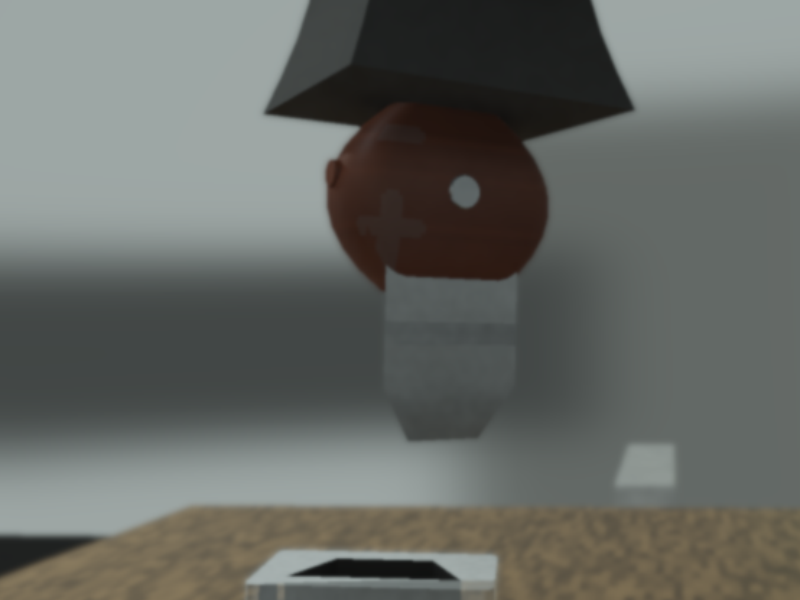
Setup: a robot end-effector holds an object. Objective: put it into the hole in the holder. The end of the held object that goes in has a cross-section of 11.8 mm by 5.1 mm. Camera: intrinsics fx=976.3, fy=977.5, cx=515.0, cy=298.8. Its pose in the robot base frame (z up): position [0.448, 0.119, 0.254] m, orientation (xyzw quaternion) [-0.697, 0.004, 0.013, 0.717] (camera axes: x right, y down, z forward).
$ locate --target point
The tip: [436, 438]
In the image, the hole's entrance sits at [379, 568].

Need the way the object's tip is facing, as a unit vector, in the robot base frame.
[-0.05, 0.01, -1.00]
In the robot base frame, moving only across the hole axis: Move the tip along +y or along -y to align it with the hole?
-y
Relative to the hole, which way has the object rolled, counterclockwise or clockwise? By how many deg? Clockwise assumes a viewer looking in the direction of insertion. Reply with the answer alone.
counterclockwise, 31.7°
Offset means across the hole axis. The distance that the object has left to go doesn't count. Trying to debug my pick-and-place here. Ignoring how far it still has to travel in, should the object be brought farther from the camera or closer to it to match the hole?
Closer
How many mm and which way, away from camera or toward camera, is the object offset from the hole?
1.9 mm away from the camera.
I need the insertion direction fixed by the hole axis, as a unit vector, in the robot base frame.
[-0.05, 0.00, -1.00]
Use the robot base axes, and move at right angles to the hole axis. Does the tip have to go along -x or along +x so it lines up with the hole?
-x
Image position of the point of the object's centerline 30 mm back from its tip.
[444, 74]
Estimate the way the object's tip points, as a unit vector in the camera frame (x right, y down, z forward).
[-0.02, 1.00, -0.02]
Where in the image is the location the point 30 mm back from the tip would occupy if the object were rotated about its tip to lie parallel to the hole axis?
[444, 75]
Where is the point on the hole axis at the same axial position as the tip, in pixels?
[382, 440]
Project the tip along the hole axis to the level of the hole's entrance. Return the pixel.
[433, 562]
